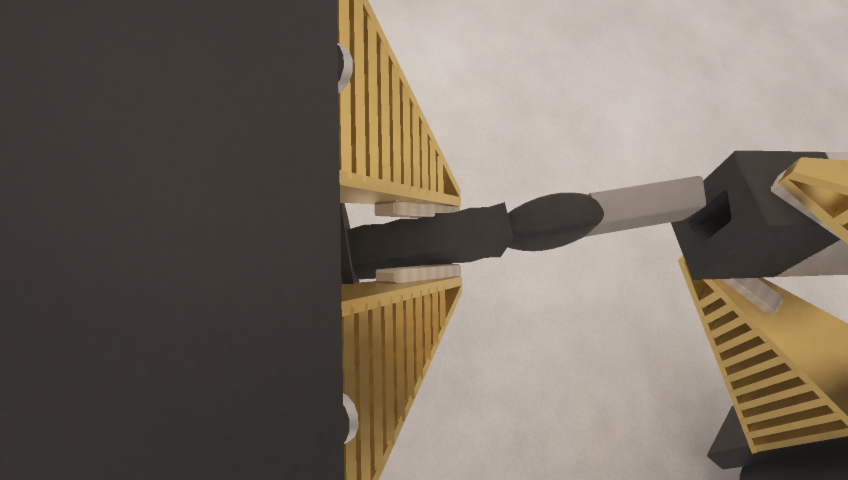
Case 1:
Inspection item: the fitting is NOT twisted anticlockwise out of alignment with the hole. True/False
True
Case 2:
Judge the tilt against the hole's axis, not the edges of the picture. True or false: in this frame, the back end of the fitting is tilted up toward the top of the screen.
False
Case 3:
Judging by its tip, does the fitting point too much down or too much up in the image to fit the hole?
up
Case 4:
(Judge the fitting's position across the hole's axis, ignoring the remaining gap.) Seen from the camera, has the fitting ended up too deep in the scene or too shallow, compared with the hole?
Too deep
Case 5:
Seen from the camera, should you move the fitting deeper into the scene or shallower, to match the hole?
Shallower
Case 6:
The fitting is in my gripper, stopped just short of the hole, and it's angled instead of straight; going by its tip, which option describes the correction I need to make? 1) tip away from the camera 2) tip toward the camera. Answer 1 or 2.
1
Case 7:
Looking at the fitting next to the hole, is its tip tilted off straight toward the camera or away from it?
Its tip is tilted off toward the camera.
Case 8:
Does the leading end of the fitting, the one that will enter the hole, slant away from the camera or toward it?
toward
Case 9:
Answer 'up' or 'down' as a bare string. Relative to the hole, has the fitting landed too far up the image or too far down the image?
up
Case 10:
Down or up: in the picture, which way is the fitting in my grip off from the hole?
up
